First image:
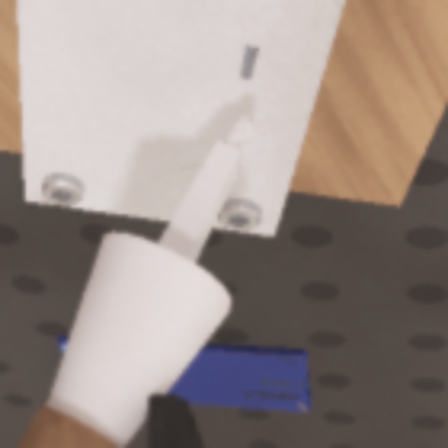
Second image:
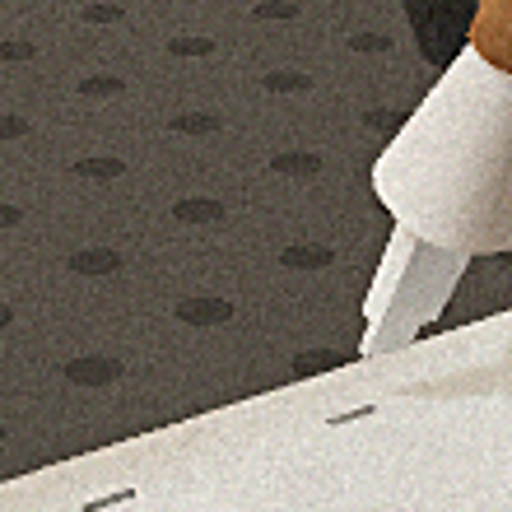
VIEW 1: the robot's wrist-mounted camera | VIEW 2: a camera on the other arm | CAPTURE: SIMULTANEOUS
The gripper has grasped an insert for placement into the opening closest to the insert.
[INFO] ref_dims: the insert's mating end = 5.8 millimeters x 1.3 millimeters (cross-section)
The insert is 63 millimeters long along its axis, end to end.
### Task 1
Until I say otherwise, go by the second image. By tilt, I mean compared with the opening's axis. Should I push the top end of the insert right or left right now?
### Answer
Left

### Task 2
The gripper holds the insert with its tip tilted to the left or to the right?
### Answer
The tip is tilted to the left.

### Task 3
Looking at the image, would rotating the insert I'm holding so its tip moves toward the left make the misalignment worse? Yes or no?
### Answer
Yes

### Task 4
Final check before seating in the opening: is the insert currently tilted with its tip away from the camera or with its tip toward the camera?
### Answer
It is tilted with its tip 10.4° away from the camera.

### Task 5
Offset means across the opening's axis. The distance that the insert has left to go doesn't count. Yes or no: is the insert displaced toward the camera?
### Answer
No

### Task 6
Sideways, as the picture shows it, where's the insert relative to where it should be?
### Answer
Too far right
